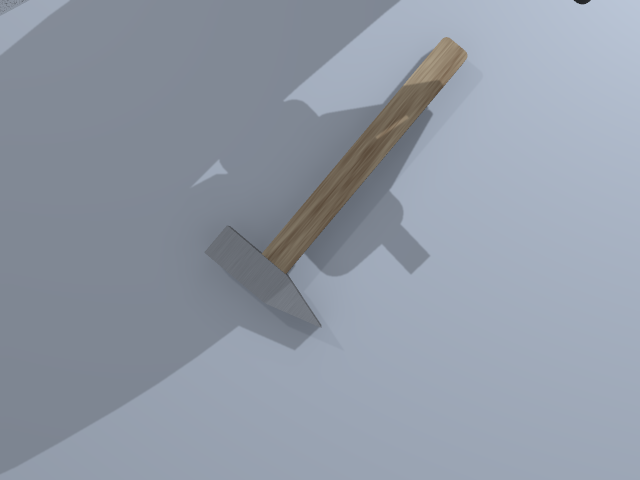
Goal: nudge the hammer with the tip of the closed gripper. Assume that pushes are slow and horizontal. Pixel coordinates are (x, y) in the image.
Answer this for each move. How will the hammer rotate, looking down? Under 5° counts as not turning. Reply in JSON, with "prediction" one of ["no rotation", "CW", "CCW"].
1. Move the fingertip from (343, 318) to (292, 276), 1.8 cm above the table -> {"prediction": "no rotation"}
